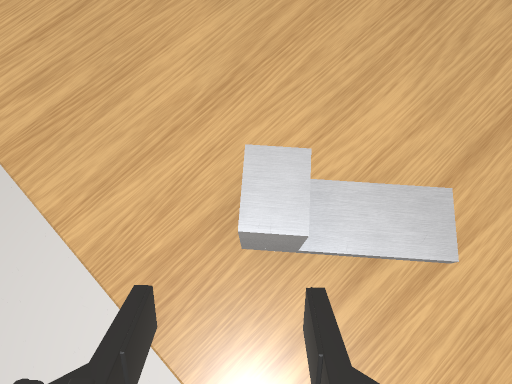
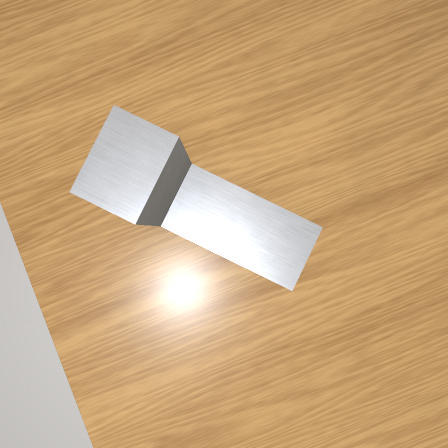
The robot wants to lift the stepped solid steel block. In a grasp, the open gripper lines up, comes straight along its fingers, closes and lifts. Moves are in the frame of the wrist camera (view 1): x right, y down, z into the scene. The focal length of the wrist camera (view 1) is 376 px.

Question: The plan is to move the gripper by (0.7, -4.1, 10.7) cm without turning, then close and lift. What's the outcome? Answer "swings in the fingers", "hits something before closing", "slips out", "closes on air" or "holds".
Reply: hits something before closing

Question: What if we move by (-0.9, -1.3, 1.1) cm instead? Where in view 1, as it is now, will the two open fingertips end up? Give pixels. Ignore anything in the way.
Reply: (141, 266) and (279, 268)

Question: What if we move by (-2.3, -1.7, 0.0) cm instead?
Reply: (95, 263) and (244, 265)

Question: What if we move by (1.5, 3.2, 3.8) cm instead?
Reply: (206, 347) and (324, 349)
